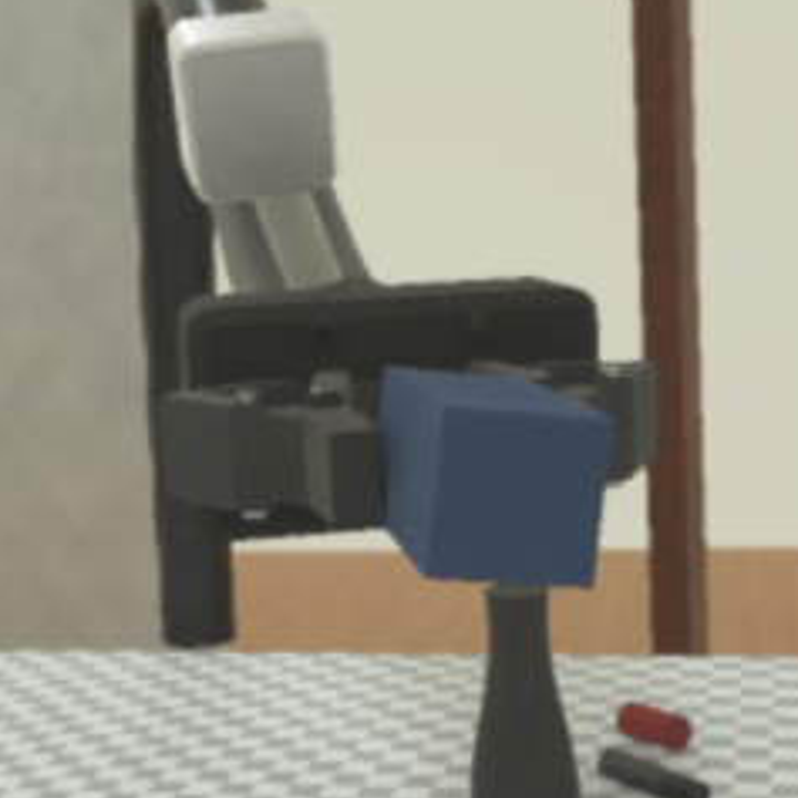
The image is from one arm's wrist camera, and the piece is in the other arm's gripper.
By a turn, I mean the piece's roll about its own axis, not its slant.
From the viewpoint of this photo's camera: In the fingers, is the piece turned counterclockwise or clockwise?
Clockwise
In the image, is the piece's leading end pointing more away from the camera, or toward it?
Toward
